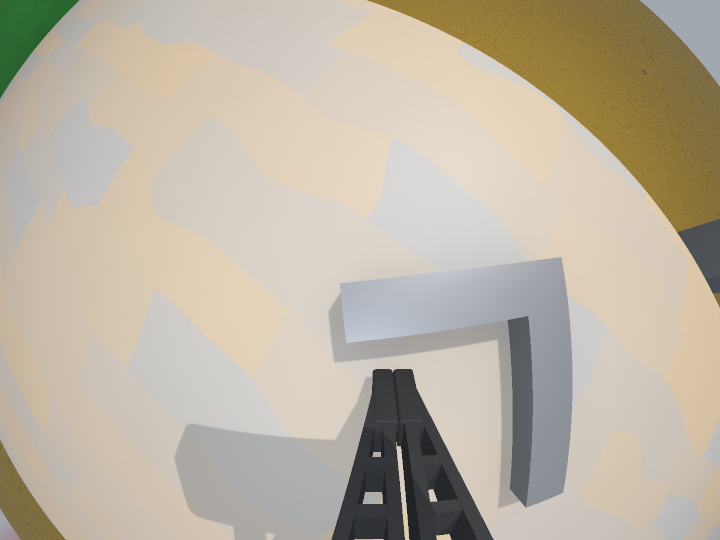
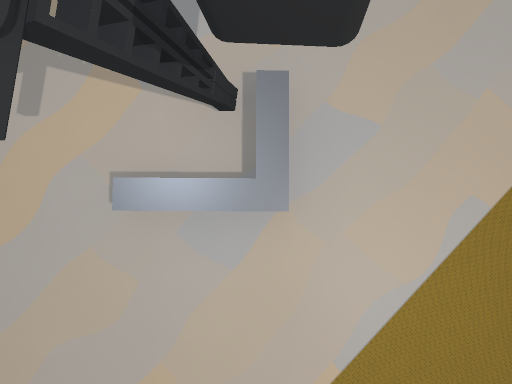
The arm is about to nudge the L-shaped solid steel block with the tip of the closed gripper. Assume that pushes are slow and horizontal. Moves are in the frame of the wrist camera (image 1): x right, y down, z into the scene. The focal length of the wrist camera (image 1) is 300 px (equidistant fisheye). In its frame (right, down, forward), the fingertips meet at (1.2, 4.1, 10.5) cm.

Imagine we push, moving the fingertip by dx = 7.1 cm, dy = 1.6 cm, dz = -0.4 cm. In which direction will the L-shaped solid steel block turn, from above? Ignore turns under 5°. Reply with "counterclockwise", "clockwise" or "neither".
counterclockwise
